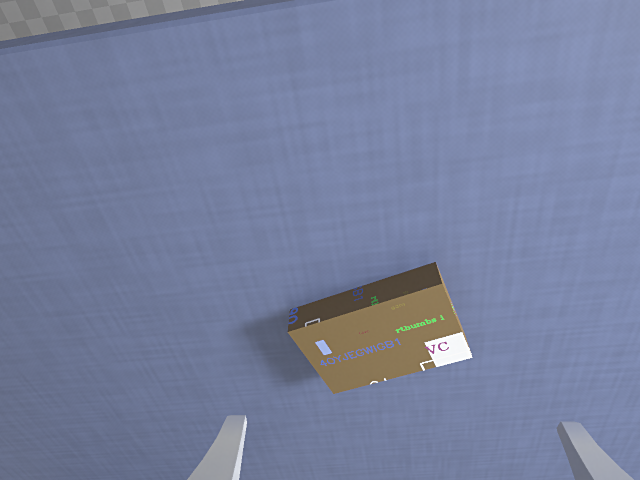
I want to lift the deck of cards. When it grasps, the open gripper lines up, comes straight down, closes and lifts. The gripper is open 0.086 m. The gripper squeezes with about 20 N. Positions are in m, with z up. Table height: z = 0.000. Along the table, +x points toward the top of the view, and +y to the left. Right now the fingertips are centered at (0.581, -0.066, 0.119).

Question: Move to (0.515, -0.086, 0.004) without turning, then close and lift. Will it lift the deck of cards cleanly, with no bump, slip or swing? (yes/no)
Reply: no

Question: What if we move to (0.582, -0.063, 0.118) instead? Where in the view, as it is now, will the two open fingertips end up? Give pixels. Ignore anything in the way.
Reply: (234, 414) and (546, 420)

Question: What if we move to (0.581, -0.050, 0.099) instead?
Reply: (205, 360) and (480, 365)
